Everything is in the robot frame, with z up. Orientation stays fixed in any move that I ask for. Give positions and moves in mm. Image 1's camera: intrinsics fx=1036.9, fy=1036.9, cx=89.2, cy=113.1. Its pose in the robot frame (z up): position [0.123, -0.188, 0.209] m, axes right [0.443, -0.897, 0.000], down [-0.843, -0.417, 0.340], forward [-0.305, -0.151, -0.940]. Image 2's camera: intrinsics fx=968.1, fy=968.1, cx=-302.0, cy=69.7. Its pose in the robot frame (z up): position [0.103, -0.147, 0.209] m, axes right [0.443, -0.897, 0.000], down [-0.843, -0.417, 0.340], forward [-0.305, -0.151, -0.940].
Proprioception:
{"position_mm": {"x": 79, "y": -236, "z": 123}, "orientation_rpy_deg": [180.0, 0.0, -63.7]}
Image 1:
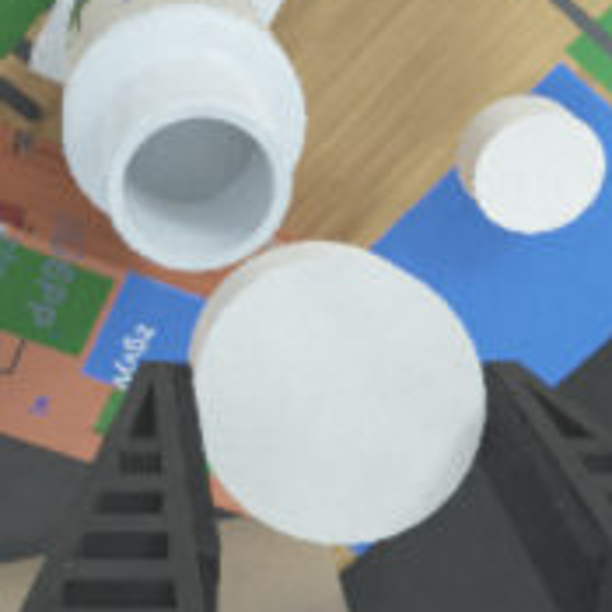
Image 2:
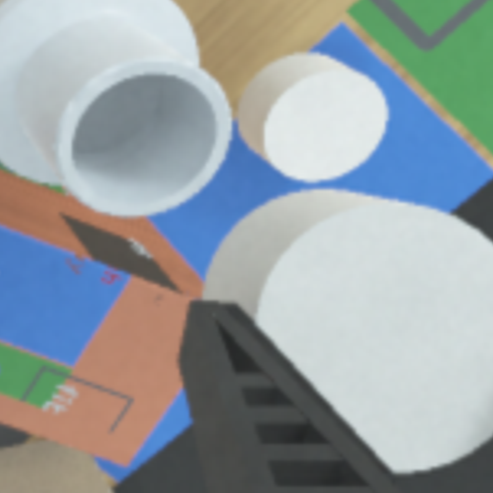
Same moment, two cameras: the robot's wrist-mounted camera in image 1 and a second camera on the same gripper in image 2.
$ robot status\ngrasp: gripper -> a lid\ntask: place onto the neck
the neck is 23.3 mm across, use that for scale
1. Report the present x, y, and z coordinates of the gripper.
{"x": 79, "y": -236, "z": 123}
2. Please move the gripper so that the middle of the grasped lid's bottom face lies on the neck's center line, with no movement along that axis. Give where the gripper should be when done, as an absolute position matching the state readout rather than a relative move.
{"x": 82, "y": -223, "z": 123}
